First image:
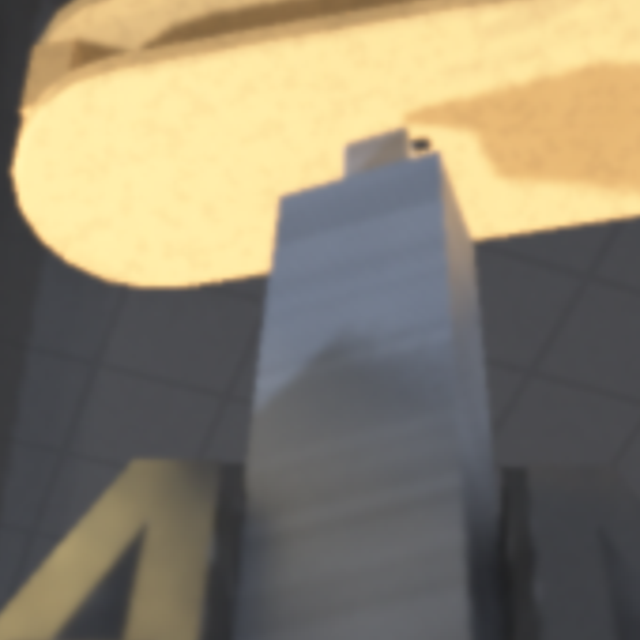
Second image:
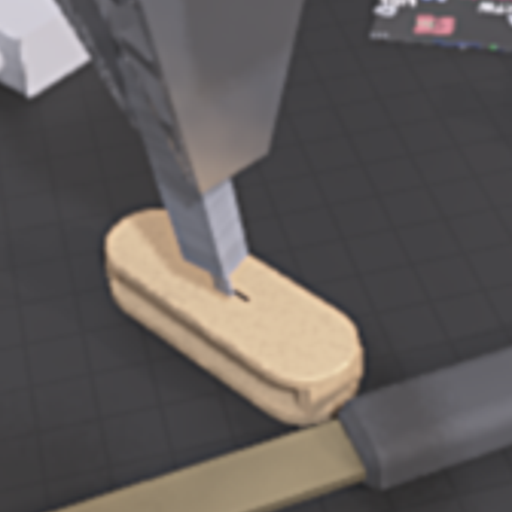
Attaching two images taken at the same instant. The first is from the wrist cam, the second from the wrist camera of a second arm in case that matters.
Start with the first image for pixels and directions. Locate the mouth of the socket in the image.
[397, 148]
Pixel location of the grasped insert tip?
[377, 140]
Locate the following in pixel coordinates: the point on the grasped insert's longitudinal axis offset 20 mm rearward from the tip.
[375, 317]
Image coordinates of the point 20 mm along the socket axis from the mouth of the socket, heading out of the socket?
[404, 359]
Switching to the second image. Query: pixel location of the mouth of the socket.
[240, 295]
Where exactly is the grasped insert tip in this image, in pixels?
[224, 291]
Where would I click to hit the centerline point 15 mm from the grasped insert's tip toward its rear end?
[209, 237]
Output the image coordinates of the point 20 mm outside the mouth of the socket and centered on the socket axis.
[235, 214]
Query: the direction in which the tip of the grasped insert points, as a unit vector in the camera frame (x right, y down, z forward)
[0.15, 0.74, 0.66]
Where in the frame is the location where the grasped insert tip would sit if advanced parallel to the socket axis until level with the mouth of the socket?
[226, 309]
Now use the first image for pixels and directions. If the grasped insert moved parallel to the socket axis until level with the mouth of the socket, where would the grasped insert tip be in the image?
[376, 97]
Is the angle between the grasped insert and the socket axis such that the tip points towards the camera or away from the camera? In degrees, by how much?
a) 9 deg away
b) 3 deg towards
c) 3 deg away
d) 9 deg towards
a
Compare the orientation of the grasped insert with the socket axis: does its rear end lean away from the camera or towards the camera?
towards
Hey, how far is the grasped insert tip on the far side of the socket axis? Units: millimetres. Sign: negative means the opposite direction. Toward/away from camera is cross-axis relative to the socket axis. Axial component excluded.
-4
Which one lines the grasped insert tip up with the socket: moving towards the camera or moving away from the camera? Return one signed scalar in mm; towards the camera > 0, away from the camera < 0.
-4
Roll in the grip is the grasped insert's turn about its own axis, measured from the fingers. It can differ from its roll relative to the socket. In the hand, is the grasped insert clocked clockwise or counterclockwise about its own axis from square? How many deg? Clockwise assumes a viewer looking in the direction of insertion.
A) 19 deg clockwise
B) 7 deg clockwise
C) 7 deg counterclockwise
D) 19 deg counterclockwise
D
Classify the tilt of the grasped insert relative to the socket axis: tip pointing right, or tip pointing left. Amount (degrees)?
1 deg right
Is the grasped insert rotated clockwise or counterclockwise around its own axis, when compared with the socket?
counterclockwise
